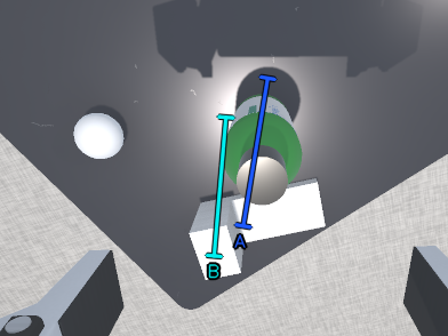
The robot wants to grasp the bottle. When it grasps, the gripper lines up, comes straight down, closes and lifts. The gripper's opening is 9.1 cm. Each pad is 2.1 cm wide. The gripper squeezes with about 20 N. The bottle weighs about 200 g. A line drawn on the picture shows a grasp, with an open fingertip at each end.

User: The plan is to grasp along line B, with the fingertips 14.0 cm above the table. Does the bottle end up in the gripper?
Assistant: No
